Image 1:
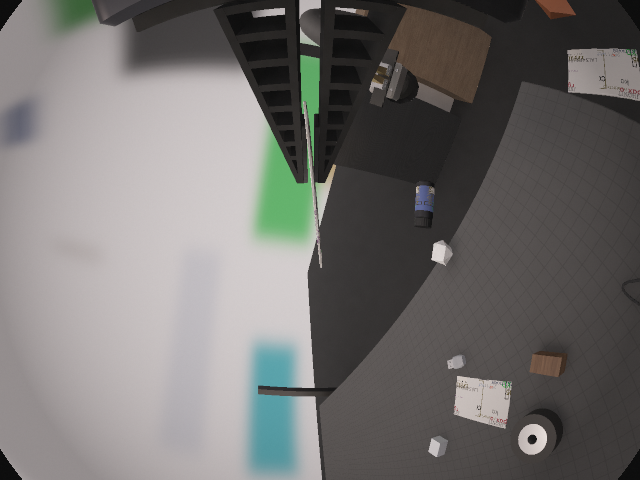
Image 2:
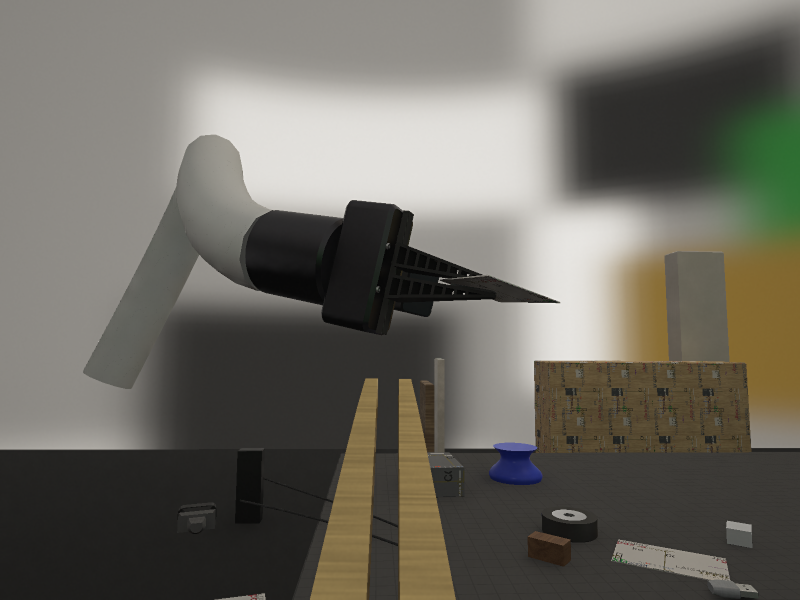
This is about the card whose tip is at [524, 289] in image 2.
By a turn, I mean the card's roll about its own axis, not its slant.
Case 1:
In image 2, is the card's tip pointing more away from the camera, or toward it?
Toward
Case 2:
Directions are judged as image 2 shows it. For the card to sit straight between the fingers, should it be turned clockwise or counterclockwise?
Counterclockwise
